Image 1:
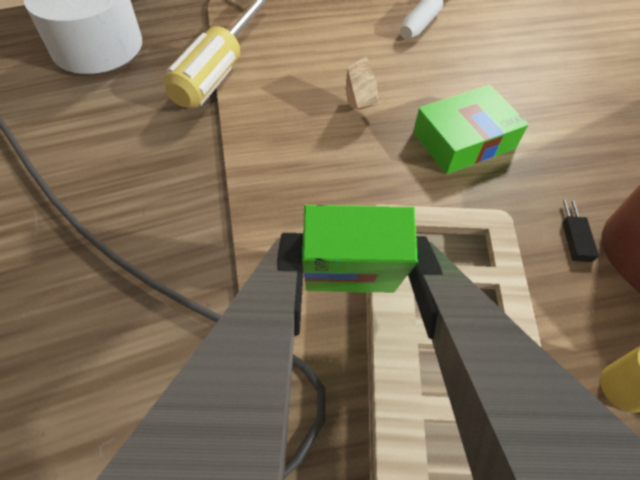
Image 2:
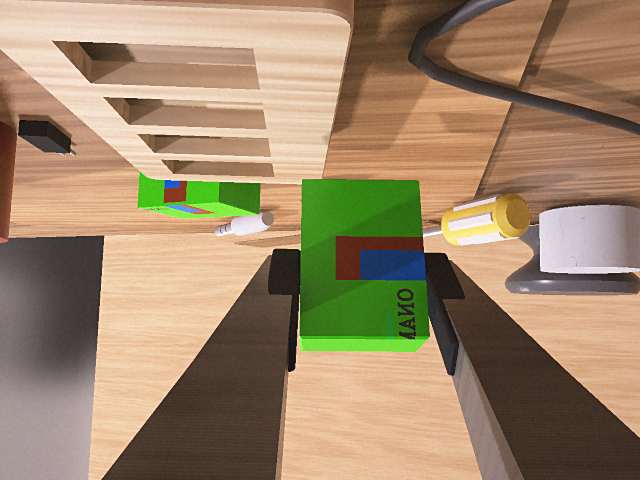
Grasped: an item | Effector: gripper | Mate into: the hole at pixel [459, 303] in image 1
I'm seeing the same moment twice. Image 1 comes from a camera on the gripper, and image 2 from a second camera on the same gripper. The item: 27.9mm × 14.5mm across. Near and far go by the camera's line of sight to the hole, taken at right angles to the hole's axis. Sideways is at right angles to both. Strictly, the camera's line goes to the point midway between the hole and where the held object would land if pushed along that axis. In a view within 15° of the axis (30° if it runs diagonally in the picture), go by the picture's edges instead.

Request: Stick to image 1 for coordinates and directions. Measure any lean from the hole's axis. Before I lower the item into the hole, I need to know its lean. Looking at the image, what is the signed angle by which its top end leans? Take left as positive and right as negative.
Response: -5°
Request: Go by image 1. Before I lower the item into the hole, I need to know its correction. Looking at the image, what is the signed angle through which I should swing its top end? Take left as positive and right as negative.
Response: 5°
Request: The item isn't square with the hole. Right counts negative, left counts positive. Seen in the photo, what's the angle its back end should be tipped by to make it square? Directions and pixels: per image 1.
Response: 5°
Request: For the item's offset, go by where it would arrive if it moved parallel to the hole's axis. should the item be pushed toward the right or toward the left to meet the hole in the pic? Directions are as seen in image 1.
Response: toward the right
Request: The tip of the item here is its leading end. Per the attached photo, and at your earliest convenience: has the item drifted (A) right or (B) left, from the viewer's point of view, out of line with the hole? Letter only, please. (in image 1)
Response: B
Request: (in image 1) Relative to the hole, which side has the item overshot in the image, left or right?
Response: Left
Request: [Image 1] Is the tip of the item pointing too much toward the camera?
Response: No
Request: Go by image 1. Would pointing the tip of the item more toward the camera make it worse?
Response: No
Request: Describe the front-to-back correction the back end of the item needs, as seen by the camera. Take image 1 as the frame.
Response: Leaning away from the camera
